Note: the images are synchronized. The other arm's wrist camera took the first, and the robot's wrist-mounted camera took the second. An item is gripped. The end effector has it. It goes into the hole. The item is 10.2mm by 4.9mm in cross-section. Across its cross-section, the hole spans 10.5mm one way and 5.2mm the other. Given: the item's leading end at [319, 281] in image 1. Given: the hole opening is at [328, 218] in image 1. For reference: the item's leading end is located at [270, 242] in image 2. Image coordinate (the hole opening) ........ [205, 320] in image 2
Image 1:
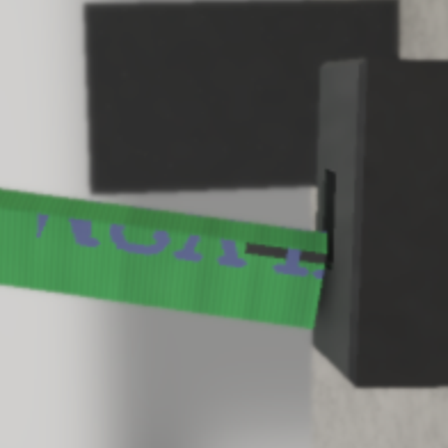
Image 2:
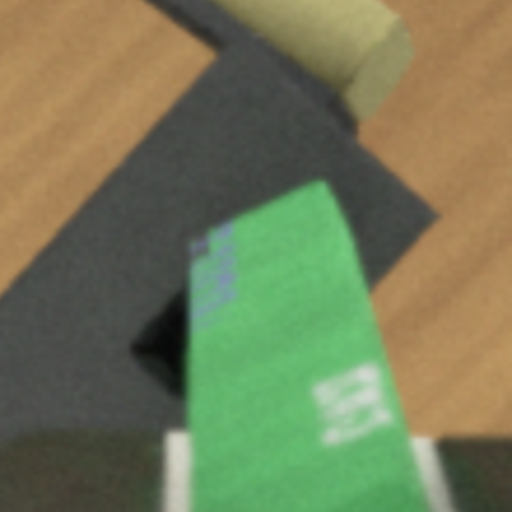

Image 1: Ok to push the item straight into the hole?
Not yet. Tilt the item's rear end 7 deg toward the bottom of the picture and 9 deg nearer to the camera, pivoting on its tip. Roll it 22 deg anticlockwise, as seen from its rear end. Shift the item 6.8 mm toward the top of the picture and 0.7 mm nearer to the camera. Then guide it straight in.
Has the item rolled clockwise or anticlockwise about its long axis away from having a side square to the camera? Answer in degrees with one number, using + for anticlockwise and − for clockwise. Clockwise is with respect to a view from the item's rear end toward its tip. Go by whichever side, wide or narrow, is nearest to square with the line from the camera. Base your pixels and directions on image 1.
-30
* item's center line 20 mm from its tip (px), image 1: [139, 256]
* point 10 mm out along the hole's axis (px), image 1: [237, 217]
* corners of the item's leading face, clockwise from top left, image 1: [326, 230], [326, 251], [312, 332], [313, 308]
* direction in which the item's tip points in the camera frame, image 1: [0.99, 0.14, -0.05]
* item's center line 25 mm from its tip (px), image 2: [280, 314]
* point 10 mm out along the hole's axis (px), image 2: [197, 320]
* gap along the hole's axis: 0.8 mm
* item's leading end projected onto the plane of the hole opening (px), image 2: [271, 242]
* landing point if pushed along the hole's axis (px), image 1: [326, 281]
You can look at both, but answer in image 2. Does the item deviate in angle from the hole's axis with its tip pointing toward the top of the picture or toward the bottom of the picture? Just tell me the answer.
up
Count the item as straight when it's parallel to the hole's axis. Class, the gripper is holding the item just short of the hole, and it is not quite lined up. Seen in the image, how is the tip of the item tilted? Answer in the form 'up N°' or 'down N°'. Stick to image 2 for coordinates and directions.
up 11°
